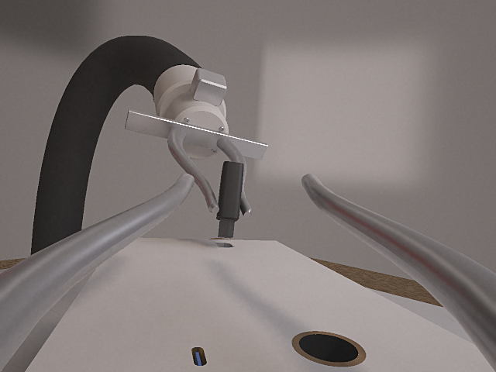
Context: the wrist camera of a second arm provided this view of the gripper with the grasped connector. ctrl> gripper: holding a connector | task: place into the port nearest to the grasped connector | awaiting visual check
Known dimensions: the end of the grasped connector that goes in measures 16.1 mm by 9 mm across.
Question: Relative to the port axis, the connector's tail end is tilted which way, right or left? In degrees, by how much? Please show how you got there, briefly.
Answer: Tip at (225, 237)
30 mm back along its center line: (230, 191)
If it were straight, that would be at (228, 190)
The difference has a component of 1.7 px right
At about 1.53 px/mm, that's 1.7 / 1.53 = 1.1 mm
Its tail end leans asin(1.1 / 30) = 2° that way, so its tip points left
Answer: 2° right
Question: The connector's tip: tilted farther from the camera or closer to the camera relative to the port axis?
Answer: closer
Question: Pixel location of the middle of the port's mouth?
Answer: (224, 245)
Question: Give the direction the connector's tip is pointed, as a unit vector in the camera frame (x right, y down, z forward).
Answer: [-0.09, 0.97, -0.21]
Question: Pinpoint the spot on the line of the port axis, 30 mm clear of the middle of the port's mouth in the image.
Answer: (227, 200)
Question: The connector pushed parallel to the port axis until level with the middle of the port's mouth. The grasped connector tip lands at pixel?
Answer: (224, 247)
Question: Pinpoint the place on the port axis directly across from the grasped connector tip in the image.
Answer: (225, 235)
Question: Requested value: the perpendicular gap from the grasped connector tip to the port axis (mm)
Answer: 9.0
